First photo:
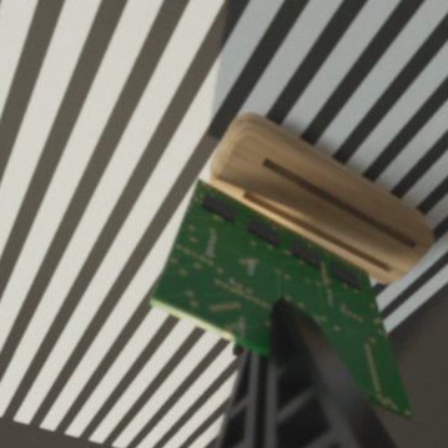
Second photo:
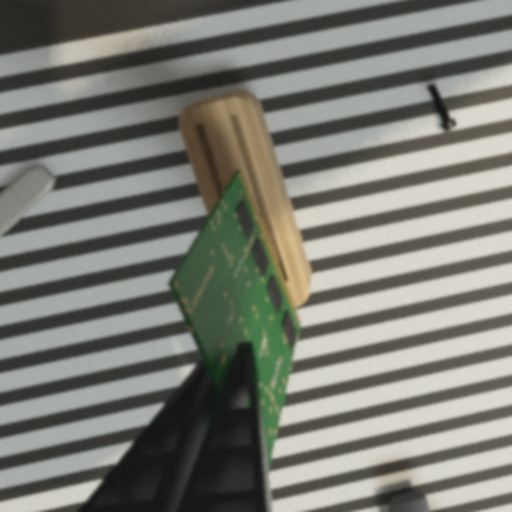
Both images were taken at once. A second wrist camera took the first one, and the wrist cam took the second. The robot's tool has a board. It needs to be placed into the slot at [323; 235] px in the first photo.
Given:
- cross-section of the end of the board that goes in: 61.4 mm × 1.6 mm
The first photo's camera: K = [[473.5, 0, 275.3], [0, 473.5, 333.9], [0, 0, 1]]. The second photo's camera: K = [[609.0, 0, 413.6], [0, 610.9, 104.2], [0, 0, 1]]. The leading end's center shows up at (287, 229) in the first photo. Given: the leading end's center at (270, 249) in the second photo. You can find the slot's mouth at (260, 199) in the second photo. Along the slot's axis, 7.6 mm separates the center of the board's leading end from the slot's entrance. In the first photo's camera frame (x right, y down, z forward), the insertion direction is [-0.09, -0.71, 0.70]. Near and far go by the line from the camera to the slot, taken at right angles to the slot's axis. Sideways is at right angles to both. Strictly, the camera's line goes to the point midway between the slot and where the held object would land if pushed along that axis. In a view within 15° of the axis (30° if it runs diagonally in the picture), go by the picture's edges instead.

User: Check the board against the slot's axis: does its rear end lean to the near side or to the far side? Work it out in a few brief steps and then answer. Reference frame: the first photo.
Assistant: If it were straight, the board would be seen about 33° from end-on
It's seen about 24° from end-on
Its rear end leans 33 - 24 = 9° to the near side, so its leading end points to the far side
Answer: Near side
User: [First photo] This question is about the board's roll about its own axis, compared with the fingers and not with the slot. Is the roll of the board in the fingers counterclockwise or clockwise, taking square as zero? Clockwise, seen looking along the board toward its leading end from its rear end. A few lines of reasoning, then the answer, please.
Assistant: Across its leading end, its midline runs from (200, 181) to (363, 271)
Square in the fingers, that would run from (210, 166) to (352, 282)
So it's rolled about 11° counterclockwise
Answer: Counterclockwise
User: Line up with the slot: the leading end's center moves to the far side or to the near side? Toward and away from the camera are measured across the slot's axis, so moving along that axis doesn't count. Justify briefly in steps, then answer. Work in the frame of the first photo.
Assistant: The first photo: leading end at (287, 229), slot at (323, 235)
The second photo: leading end at (270, 249), slot at (260, 199)
Let g be the gap along the axis, d the offset away from the first photo's camera, and s the offset to the right in the first photo
s ≈ -11.1 mm
In the first photo it looks -5.3 mm out along the axis: 0.57 g + 0.82 d + 0.05 s = -5.3
In the second photo it looks 12.4 mm out along the axis: 0.32 g - 0.95 d + 0.06 s = 12.4
Solving: g = 7.7 mm, d = -11.2 mm
Answer: Far side
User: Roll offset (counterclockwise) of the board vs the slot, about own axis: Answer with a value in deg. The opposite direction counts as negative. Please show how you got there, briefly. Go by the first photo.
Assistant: Across its leading end, its midline runs from (200, 181) to (363, 271)
Matched to the slot, that would run from (201, 179) to (362, 272)
So it's rolled about 1° counterclockwise
Answer: 1
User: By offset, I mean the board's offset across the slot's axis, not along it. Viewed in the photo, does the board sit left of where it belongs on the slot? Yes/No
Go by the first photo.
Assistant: Yes
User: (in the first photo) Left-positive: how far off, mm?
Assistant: 11.1 mm
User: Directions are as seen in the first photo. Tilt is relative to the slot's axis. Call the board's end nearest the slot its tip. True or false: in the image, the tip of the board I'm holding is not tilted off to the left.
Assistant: True
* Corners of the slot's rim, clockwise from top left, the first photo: (245, 191), (394, 268), (389, 272), (241, 197)
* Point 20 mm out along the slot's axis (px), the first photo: (334, 272)
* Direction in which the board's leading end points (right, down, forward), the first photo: [0.00, -0.60, 0.80]
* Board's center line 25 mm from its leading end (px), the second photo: (254, 292)
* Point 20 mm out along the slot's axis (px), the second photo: (249, 217)
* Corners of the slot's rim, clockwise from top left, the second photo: (230, 116), (237, 114), (288, 280), (281, 282)
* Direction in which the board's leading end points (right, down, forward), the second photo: [-0.04, -0.29, 0.96]
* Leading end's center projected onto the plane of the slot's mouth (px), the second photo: (273, 241)
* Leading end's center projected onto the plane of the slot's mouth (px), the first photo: (284, 216)
